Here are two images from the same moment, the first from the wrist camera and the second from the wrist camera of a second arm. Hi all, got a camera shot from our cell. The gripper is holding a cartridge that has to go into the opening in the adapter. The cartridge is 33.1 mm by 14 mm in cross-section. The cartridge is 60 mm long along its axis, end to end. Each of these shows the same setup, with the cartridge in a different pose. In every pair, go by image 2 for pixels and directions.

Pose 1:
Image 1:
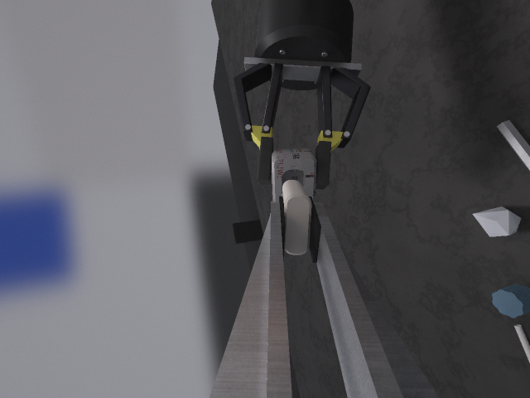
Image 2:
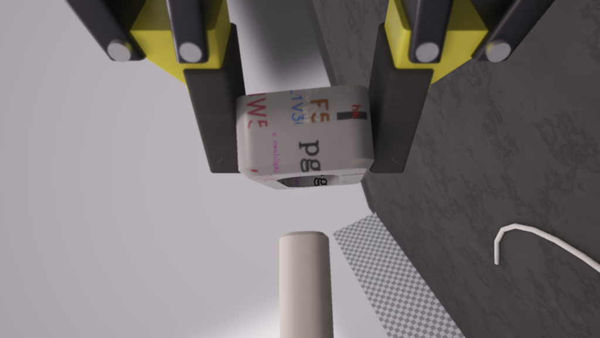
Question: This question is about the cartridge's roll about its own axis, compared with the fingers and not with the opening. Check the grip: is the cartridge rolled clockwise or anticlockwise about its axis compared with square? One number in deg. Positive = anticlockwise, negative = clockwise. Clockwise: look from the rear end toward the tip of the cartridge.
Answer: 0
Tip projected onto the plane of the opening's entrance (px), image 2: (301, 182)
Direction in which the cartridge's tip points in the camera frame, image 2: [-0.02, -0.93, 0.36]

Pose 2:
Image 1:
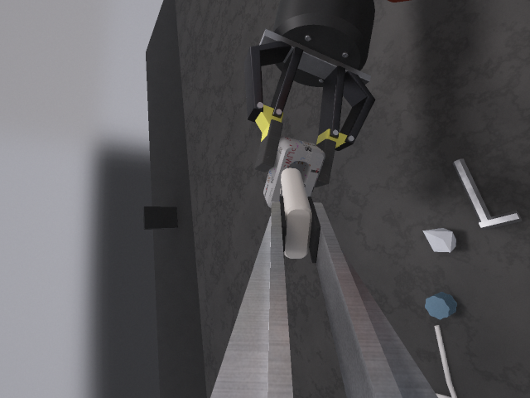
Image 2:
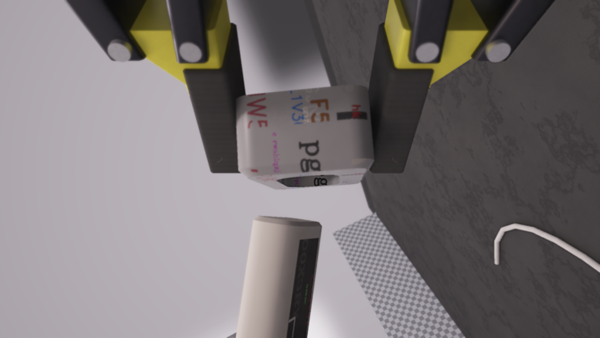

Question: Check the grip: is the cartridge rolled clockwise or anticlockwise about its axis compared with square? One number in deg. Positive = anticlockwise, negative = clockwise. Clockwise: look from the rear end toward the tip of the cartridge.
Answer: 0
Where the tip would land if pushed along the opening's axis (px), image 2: (288, 183)
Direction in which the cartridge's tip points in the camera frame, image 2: [0.14, -0.99, 0.09]
